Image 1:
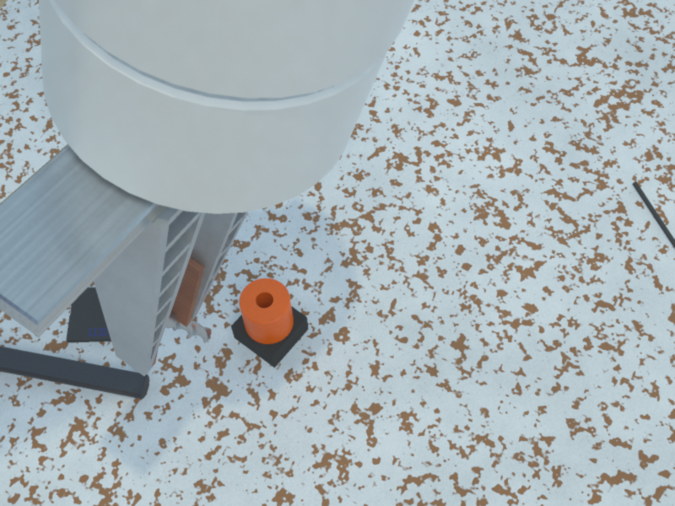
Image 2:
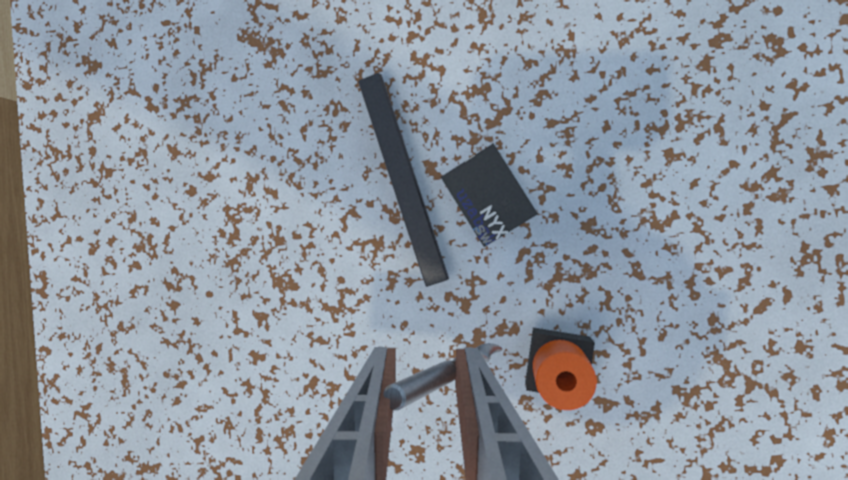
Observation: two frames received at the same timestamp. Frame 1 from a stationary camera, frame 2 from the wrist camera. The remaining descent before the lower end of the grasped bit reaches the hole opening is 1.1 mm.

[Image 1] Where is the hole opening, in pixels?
(264, 300)
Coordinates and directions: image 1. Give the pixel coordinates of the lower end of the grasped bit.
(207, 335)
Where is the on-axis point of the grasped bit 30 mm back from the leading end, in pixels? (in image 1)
(175, 322)
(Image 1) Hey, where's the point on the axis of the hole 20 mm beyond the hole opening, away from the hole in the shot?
(259, 274)
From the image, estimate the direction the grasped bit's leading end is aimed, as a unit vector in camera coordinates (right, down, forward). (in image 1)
[0.21, 0.24, 0.95]
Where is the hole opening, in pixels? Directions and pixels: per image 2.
(566, 381)
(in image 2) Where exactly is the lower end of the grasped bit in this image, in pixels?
(494, 348)
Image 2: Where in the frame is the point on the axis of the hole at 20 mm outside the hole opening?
(574, 400)
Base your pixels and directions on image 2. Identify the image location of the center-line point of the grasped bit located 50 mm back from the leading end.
(422, 383)
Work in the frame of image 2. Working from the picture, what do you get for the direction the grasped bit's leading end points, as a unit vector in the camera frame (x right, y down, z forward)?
[0.46, 0.01, 0.89]
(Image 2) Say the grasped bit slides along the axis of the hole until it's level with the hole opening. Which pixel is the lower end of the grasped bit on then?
(494, 348)
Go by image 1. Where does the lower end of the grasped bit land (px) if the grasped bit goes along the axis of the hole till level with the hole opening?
(207, 336)
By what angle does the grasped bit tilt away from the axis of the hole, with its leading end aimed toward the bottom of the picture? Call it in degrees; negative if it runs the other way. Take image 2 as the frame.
1.4
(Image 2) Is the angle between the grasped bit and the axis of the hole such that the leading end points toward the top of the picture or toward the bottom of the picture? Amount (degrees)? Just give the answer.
down, 1.4°
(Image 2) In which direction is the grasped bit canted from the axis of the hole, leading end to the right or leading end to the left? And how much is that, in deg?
right, 19.0°
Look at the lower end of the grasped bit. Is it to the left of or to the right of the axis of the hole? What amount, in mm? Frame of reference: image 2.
left, 23 mm
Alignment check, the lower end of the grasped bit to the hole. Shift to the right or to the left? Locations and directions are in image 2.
right
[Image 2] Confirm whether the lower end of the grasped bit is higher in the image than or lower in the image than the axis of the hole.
higher
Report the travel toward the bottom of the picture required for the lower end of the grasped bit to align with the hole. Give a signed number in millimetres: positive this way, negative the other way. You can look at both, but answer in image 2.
10
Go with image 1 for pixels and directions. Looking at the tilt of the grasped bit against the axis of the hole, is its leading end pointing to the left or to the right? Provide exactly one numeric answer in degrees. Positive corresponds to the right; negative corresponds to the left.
14.9
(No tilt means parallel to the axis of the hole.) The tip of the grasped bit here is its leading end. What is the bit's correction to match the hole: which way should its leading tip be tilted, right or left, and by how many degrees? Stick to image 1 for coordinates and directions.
Left, 14.9 degrees
